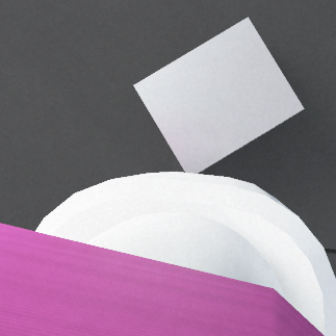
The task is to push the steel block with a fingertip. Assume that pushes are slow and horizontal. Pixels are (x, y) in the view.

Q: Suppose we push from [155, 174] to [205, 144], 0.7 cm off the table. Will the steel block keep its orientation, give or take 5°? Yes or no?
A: No

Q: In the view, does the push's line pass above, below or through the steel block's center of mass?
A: Below it

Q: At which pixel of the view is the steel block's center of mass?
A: [219, 102]

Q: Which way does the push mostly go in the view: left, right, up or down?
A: right
